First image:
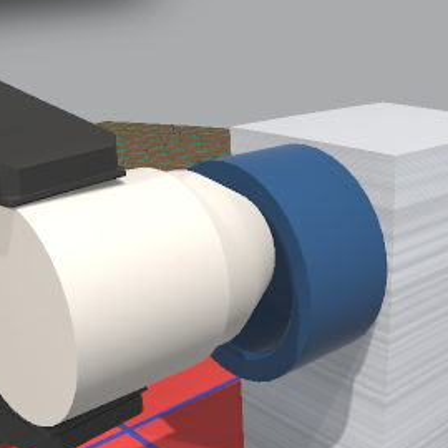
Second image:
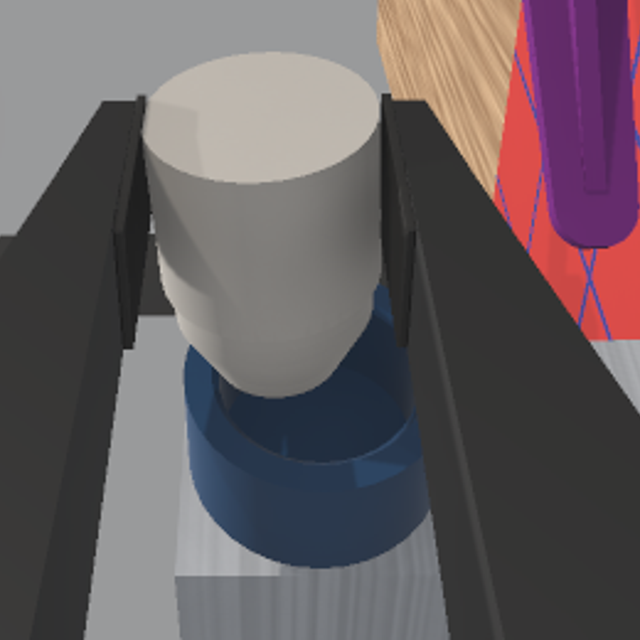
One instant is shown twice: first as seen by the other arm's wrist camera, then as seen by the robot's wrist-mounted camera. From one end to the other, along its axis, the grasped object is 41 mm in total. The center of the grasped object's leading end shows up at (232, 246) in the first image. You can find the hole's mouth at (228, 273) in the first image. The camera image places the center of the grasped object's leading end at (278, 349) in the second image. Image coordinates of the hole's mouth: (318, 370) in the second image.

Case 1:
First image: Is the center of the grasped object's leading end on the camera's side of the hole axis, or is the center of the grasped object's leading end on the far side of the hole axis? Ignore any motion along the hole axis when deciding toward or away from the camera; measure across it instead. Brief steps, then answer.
The first image: leading end at (232, 246), hole at (228, 273)
The second image: leading end at (278, 349), hole at (318, 370)
Let g be the gap along the axis, d the offset away from the first image's camera, and s the offset downward in the first image
s ≈ -4.1 mm
In the first image it looks -1.9 mm out along the axis: 0.81 g + 0.58 d + 0.01 s = -1.9
In the second image it looks 2.7 mm out along the axis: 0.62 g - 0.68 d + 0.38 s = 2.7
Solving: g = 1.3 mm, d = -5.1 mm
Answer: Camera's side

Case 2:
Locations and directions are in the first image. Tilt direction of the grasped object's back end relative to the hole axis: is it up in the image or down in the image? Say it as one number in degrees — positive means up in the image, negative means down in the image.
0

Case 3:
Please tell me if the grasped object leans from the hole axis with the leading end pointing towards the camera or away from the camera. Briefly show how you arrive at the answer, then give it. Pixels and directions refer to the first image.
Leading end at (232, 246)
30 mm back along its center line: (80, 292)
If it were straight, that would be at (69, 298)
The difference has a component of 10.5 px towards the camera
At about 2.87 px/mm, that's 10.5 / 2.87 = 3.7 mm
Its back end leans asin(3.7 / 30) = 7° that way, so its leading end points away from the camera
Answer: Away

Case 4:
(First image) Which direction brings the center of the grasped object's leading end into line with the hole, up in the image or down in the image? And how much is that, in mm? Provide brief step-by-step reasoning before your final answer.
Leading end at (232, 246), hole at (228, 273)
Gap along the axis ≈ 1.3 mm
Pushed straight in, it lands at (238, 245)
Its miss has a component of 24.5 px up in the image
Scale that way ≈ 5.98 px/mm
Offset = 24.5 / 5.98 = 4.1 mm
Answer: 4.1 mm down
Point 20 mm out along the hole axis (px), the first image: (129, 307)
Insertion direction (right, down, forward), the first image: [0.75, -0.29, 0.59]
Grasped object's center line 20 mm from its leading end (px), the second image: (269, 241)
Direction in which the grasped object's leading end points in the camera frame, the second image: [0.06, 0.87, 0.49]
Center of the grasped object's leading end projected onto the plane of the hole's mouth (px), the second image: (278, 355)
